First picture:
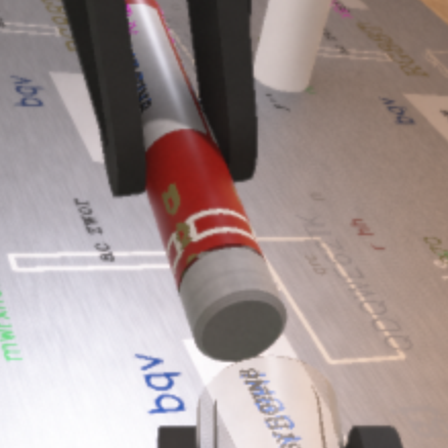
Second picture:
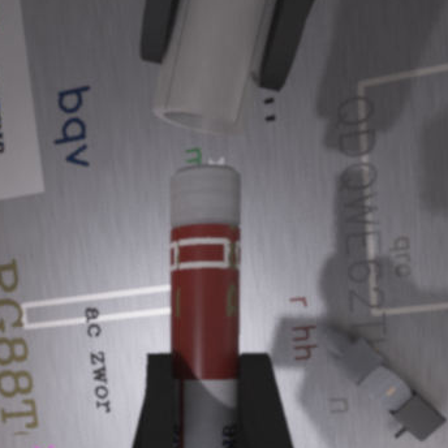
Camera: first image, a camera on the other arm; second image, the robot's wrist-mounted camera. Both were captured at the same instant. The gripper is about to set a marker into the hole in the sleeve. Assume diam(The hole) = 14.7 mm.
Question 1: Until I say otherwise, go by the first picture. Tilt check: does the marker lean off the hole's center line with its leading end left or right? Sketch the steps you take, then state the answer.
Leading end at x=242, y=332
50 mm back along its center line: x=168, y=130
If it were straight, that would be at x=233, y=173
The difference has a component of 60.5 px left
At about 5.72 px/mm, that's 60.5 / 5.72 = 10.6 mm
Its rear end leans asin(10.6 / 50) = 12° that way, so its leading end points right
Answer: Right

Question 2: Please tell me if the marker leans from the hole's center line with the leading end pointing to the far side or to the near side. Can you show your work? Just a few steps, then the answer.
Leading end at x=242, y=332
50 mm back along its center line: x=168, y=130
If it were straight, that would be at x=233, y=173
The difference has a component of 53.5 px to the near side
At about 5.59 px/mm, that's 53.5 / 5.59 = 9.6 mm
Its rear end leans asin(9.6 / 50) = 11° that way, so its leading end points to the far side
Answer: Far side

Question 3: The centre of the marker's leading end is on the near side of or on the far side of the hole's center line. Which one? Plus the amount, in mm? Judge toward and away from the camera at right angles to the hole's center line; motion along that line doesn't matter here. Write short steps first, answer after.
The first picture: leading end at x=242, y=332, hole at x=266, y=411
The second picture: leading end at x=205, y=173, hole at x=199, y=122
Let g be the gap along the axis, d the offset away from the first picture's camera, and s the offset to the right in the first picture
s ≈ -2.7 mm
In the first picture it looks 11.3 mm out along the axis: 0.63 g - 0.78 d - 0.01 s = 11.3
In the second picture it looks 8.3 mm out along the axis: 0.98 g + 0.18 d - 0.02 s = 8.3
Solving: g = 9.6 mm, d = -6.7 mm
Answer: Near side, 6.7 mm

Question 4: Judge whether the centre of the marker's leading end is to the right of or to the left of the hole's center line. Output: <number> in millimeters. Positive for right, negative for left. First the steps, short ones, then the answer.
Leading end at x=242, y=332, hole at x=266, y=411
Gap along the axis ≈ 9.6 mm
Pushed straight in, it lands at x=244, y=373
Its miss has a component of 19.9 px left
Scale that way ≈ 7.44 px/mm
Offset = 19.9 / 7.44 = 2.7 mm
Answer: -2.7
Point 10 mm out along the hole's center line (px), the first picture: x=263, y=368
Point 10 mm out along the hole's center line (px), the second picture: x=187, y=174
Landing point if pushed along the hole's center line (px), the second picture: x=218, y=120

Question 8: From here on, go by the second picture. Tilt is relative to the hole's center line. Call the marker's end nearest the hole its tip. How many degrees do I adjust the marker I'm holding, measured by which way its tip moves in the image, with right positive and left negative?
13°

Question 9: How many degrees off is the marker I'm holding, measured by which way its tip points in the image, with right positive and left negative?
-13°

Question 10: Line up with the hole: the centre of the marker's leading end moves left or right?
Left

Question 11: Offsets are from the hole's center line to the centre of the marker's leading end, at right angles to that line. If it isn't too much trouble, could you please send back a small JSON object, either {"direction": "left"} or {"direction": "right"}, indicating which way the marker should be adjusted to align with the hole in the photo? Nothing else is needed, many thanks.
{"direction": "left"}
